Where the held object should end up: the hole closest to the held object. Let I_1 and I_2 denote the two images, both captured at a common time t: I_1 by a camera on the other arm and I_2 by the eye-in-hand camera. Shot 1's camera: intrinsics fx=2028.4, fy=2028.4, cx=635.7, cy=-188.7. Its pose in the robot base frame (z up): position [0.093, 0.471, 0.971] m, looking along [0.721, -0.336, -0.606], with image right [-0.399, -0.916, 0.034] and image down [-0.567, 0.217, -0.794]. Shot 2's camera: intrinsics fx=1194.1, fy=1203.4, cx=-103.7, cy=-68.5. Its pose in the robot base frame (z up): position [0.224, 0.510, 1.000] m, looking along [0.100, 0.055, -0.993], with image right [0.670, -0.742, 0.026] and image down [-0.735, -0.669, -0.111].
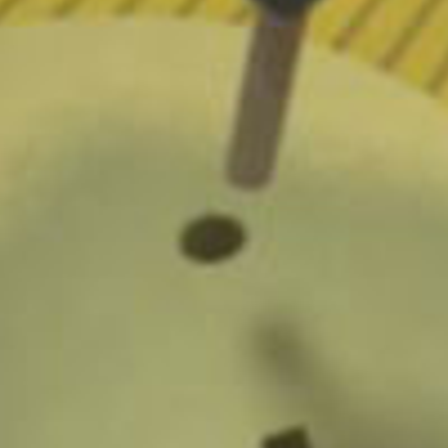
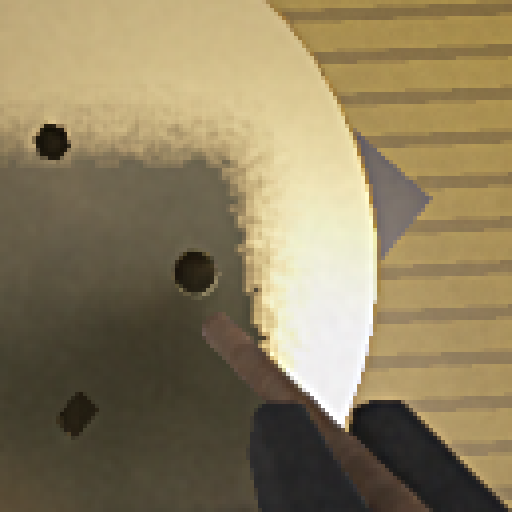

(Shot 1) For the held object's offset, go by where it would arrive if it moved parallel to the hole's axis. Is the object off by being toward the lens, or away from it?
Toward the lens, 3.9 mm.
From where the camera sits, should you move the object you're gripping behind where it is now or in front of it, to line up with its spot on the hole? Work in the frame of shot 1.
Behind
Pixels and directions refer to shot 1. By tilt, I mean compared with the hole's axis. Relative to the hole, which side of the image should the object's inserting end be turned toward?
Right
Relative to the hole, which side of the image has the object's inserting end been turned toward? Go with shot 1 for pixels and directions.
Left
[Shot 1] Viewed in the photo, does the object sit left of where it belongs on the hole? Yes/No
No
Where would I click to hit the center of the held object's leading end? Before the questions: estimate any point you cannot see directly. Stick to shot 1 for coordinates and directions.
[248, 174]
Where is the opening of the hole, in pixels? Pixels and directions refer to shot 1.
[213, 235]
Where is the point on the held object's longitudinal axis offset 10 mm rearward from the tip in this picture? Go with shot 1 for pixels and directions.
[263, 101]
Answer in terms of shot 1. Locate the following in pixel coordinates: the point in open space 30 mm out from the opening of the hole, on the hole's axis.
[183, 20]
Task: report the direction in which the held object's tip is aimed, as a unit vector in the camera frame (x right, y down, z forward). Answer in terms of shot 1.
[-0.25, 0.78, 0.57]
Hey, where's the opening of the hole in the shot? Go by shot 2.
[195, 273]
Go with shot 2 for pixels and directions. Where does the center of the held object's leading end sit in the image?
[217, 328]
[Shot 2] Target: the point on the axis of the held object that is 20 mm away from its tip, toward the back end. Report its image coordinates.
[280, 391]
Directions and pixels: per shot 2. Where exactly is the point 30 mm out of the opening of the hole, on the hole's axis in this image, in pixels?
[258, 312]
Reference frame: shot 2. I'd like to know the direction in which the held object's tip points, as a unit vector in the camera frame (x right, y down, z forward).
[-0.14, -0.08, 0.99]
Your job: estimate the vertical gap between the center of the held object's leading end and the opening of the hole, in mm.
12.3
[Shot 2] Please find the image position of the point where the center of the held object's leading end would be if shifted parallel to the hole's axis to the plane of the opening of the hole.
[194, 310]
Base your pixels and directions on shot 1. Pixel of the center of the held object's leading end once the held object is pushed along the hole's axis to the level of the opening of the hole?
[258, 258]
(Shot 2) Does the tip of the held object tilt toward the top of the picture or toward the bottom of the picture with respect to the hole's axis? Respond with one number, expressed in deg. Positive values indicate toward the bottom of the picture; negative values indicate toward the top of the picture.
-11
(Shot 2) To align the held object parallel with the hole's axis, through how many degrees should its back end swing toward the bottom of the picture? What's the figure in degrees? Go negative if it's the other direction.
-11
